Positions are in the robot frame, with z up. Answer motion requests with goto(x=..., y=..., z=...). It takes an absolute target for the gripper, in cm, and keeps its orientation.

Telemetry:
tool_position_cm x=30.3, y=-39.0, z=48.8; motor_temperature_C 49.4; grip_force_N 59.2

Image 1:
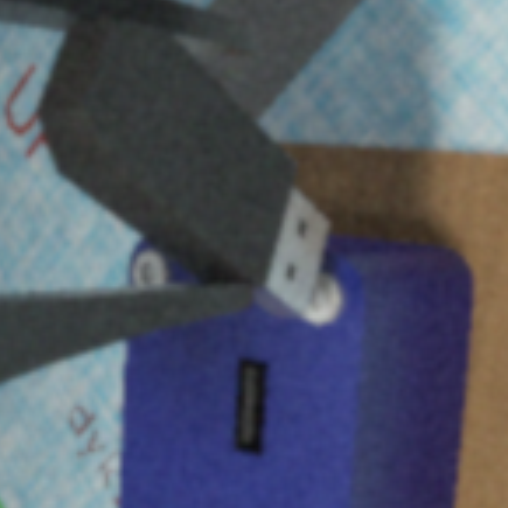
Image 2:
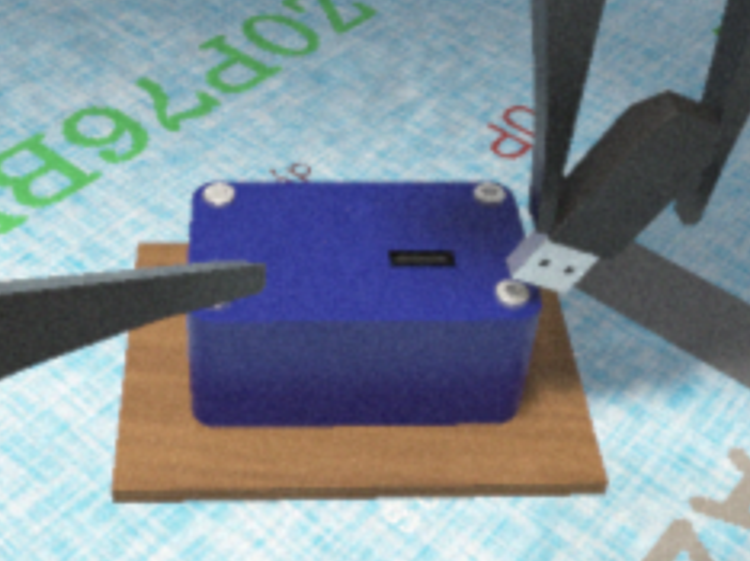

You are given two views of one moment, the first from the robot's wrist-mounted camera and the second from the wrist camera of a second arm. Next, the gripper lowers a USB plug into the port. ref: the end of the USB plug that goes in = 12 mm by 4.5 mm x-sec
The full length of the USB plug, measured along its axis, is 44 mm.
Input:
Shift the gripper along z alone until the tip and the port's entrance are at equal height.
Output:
goto(x=30.3, y=-39.0, z=48.3)
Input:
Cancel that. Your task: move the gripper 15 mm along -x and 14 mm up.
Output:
goto(x=28.8, y=-39.0, z=50.2)
